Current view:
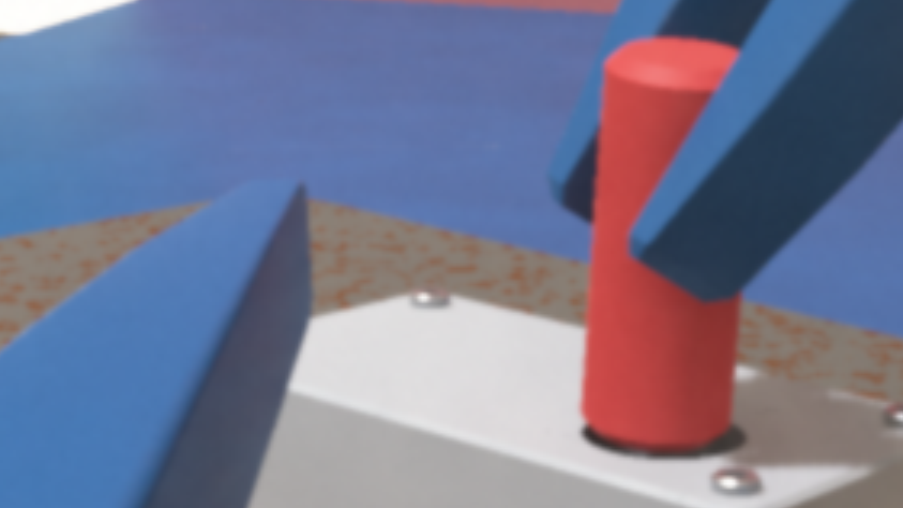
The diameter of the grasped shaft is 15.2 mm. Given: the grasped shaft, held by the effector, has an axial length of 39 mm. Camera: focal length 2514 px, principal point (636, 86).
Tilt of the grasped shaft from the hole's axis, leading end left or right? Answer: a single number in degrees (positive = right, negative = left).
-2

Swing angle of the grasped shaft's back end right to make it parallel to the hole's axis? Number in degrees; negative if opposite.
-2

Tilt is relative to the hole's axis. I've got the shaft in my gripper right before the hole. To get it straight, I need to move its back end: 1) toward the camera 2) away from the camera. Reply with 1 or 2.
2

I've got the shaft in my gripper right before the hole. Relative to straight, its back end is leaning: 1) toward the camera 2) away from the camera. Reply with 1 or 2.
1

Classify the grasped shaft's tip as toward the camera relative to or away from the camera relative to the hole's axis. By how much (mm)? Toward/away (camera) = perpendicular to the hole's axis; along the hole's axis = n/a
Toward, 0.5 mm

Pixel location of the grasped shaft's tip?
(654, 428)

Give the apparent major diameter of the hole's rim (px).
166 px

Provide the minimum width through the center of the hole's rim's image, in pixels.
50 px

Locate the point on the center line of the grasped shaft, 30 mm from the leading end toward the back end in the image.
(677, 141)

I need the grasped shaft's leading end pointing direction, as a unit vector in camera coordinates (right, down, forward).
[-0.07, 0.97, 0.25]

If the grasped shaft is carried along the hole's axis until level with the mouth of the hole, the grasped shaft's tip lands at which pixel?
(654, 435)
